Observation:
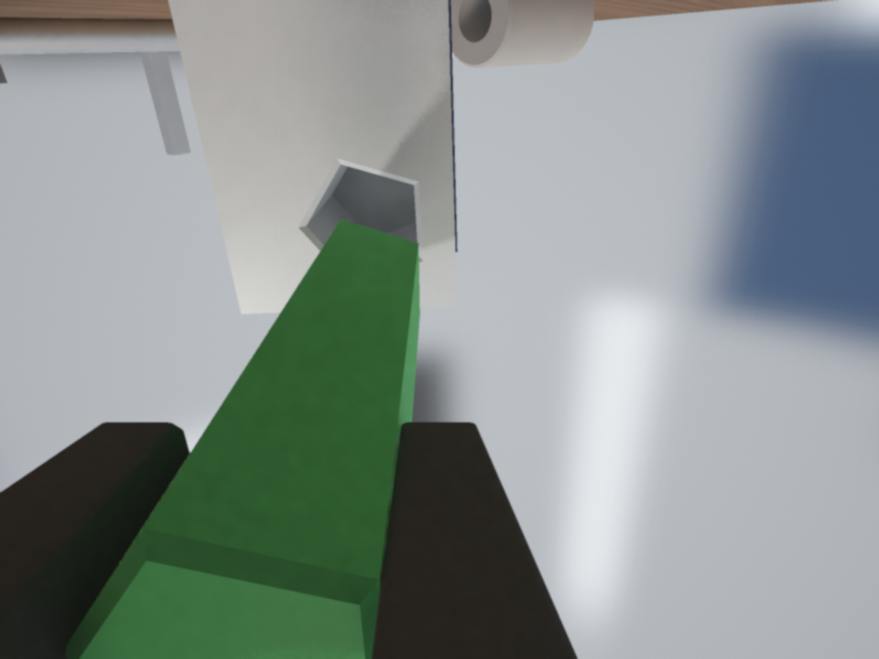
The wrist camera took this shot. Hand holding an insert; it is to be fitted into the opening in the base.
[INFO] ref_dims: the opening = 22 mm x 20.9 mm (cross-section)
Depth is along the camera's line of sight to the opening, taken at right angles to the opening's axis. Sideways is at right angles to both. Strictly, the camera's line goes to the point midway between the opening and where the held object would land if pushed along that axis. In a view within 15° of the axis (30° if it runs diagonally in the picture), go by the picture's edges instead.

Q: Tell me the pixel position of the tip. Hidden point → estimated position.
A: [367, 278]
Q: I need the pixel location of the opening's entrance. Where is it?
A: [366, 224]
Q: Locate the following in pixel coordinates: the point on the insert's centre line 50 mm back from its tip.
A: [289, 507]
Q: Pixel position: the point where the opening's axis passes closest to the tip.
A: [353, 251]
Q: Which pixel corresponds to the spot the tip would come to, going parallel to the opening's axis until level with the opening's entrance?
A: [377, 248]
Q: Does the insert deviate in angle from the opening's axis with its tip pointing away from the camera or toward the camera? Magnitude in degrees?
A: 0 degrees
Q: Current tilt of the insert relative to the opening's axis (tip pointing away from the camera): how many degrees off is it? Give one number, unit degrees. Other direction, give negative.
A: 0
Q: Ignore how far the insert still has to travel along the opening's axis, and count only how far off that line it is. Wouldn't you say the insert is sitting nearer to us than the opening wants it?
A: No
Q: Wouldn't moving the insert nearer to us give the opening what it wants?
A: Yes
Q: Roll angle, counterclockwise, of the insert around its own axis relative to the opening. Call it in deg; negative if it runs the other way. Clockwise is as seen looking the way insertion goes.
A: -2
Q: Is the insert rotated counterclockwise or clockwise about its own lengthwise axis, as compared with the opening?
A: clockwise
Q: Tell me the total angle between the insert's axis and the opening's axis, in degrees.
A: 0 degrees
